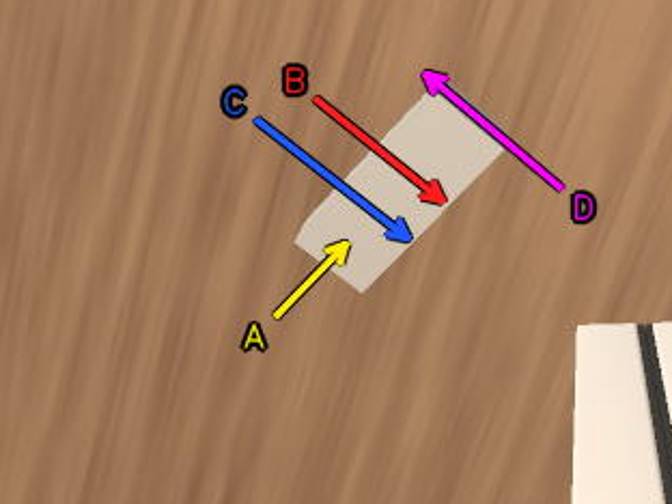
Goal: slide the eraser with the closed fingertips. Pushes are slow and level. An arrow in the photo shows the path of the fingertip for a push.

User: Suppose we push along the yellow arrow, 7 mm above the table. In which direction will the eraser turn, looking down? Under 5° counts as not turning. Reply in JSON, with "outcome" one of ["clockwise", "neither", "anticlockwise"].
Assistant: {"outcome": "neither"}
